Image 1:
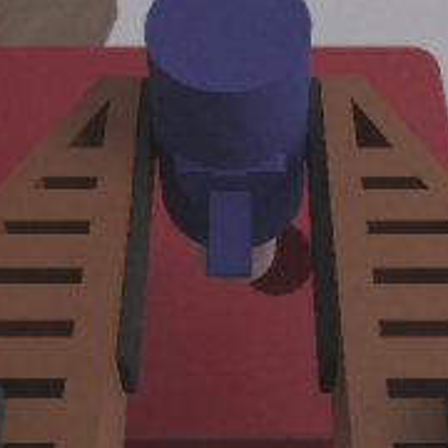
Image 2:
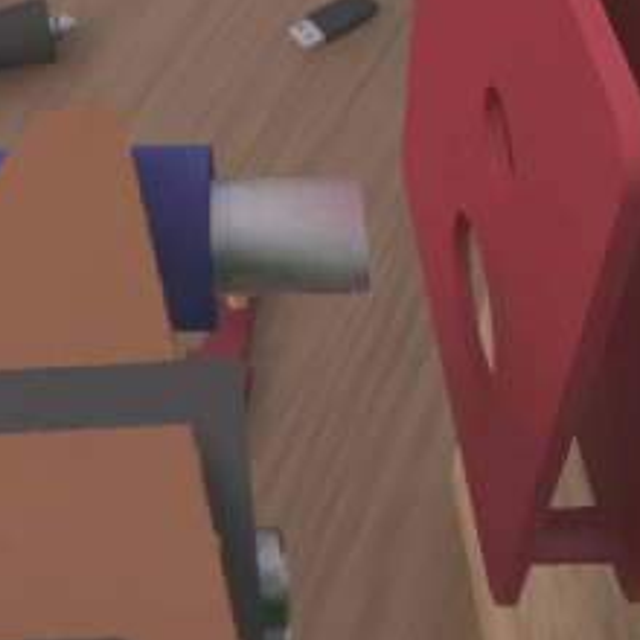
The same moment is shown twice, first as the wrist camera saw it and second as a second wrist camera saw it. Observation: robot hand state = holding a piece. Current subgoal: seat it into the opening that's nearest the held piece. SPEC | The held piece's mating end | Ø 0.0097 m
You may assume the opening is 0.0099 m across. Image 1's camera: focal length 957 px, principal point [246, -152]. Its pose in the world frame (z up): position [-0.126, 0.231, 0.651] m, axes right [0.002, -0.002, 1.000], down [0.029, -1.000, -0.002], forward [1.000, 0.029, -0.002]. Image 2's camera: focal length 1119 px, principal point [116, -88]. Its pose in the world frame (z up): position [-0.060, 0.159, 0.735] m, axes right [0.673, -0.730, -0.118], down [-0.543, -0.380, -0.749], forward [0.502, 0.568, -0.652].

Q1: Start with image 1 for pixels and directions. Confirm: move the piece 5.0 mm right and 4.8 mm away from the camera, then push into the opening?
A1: No. Tilt the piece's rear end 3 degrees towards the camera, pivoting on its tip. Then make that move, and guide it straight in.
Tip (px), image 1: [234, 247]
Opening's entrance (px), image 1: [275, 257]
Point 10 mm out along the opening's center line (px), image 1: [277, 217]
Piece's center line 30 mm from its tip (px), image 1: [229, 81]
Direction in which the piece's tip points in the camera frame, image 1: [0.01, 0.79, 0.61]
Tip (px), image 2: [364, 233]
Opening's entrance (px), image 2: [497, 144]
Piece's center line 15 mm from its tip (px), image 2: [188, 236]
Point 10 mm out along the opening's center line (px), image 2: [377, 151]
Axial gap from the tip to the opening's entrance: 11.7 mm
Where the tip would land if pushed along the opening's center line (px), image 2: [504, 226]
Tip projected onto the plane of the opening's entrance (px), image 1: [235, 293]
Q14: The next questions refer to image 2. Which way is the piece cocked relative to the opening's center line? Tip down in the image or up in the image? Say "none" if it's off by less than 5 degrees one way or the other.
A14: none
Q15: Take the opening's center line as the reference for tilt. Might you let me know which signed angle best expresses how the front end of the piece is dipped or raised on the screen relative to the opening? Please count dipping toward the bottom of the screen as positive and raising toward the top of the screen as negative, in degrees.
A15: +2°
